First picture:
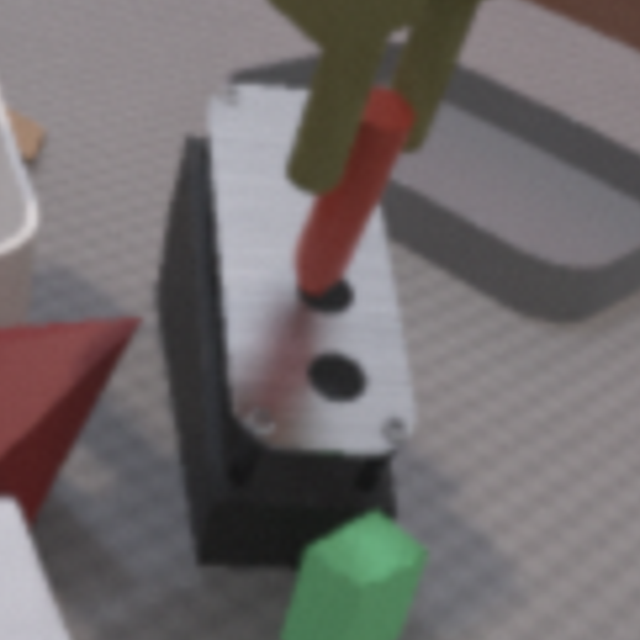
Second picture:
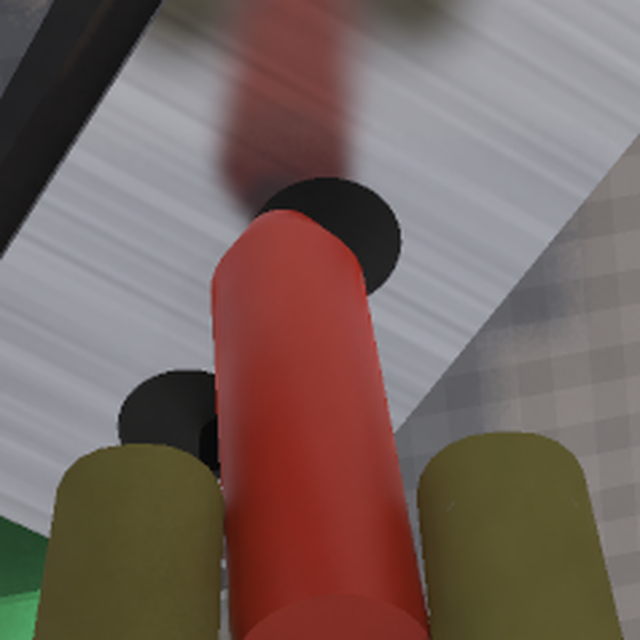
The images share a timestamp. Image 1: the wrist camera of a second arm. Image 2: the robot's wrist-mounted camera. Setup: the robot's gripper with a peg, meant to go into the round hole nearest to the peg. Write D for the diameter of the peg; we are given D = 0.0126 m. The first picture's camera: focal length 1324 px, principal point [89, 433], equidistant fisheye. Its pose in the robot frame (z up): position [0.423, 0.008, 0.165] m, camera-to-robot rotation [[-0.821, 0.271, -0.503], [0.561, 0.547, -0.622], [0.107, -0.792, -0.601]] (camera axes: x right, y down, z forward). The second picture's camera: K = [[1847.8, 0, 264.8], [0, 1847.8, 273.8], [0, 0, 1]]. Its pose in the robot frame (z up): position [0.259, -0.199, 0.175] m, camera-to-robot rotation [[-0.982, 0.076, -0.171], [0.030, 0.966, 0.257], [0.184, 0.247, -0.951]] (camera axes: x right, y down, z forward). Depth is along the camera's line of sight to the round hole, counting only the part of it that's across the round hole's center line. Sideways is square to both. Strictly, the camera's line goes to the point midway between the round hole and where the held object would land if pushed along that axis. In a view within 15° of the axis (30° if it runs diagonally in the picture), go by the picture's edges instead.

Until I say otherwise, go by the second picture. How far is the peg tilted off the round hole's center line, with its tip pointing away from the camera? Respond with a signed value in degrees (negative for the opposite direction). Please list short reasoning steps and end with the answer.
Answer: If it were straight, the peg would be seen about 31° from end-on
It's seen about 31° from end-on
Its back end leans 31 - 31 = 0°
So: 0
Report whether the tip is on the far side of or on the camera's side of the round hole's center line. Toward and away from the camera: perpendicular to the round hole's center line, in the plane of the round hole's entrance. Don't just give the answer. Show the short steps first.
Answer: The second picture: tip at [281, 244], round hole at [325, 244]
The first picture: tip at [310, 282], round hole at [325, 291]
Let g be the gap along the axis, d the offset away from the second picture's camera, and s the offset to the right in the second picture
s ≈ -3.7 mm
In the second picture it looks -0.2 mm out along the axis: 0.51 g + 0.86 d + 0.02 s = -0.2
In the first picture it looks 0.6 mm out along the axis: 0.67 g - 0.39 d + 0.63 s = 0.6
Solving: g = 3.2 mm, d = -2.0 mm
So: Camera's side
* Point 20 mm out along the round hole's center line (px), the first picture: [349, 232]
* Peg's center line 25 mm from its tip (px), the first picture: [344, 203]
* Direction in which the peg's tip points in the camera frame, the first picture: [-0.15, 0.56, 0.81]
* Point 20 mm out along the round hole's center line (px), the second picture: [333, 375]
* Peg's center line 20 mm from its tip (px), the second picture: [298, 377]
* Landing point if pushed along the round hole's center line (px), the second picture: [281, 225]
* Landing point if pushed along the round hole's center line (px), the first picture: [307, 291]
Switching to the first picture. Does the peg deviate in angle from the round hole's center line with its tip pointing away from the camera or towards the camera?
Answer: Towards
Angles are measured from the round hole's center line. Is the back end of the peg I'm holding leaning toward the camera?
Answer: No.
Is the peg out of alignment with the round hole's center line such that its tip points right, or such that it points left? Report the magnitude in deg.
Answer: 1° left
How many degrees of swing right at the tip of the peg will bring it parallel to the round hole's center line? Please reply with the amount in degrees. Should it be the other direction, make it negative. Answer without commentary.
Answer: +1
